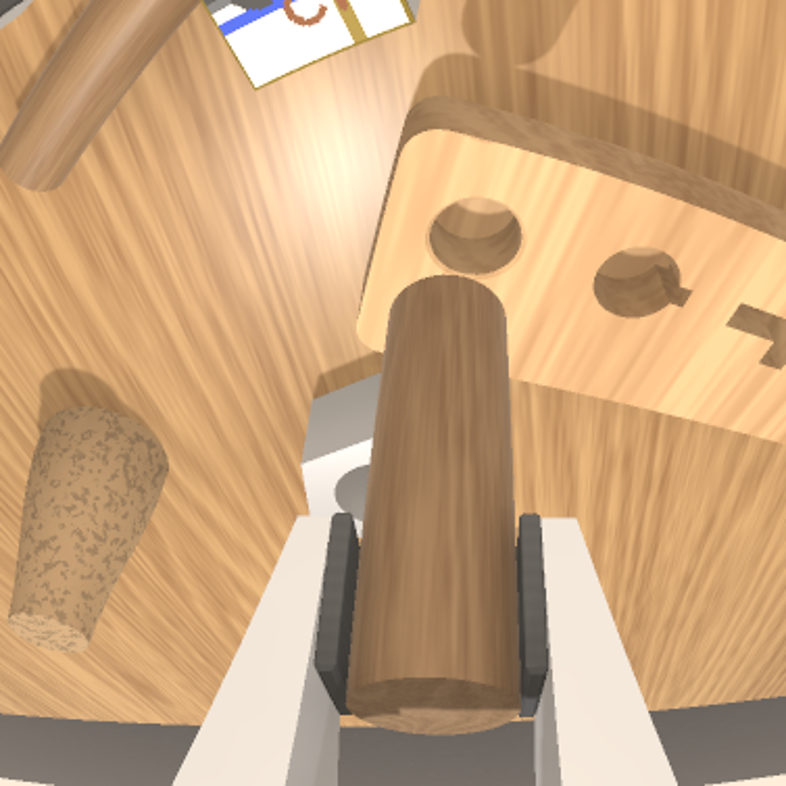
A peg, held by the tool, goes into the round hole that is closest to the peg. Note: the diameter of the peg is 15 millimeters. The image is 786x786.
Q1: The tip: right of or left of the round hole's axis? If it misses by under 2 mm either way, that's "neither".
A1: Left
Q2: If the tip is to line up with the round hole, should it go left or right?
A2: Right
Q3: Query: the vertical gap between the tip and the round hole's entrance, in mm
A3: 33
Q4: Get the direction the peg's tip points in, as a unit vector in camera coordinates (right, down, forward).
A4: [0.01, -0.82, 0.57]
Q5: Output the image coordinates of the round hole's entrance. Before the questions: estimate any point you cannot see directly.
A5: (475, 240)
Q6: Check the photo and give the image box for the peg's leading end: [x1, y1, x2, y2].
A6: [388, 274, 506, 364]
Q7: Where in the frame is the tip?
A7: (447, 321)
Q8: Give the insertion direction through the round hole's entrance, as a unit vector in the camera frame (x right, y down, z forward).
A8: [-0.02, -0.82, 0.57]
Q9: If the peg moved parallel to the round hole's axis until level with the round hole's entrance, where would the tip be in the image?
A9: (448, 195)
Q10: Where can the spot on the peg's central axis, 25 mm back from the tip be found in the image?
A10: (441, 476)
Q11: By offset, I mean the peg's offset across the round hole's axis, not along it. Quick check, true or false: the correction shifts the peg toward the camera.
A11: False
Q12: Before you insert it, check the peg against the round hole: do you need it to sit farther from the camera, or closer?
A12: Farther
